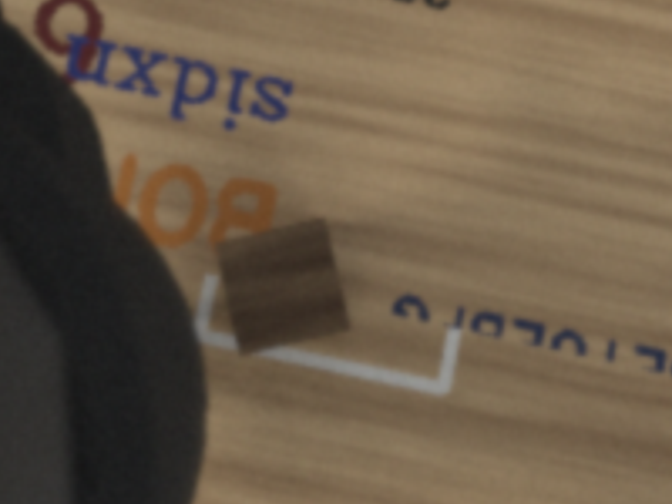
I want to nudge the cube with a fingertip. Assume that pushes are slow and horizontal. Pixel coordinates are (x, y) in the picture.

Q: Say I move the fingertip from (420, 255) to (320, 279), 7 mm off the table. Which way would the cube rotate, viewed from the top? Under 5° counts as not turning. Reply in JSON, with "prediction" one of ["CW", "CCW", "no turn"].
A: {"prediction": "no turn"}
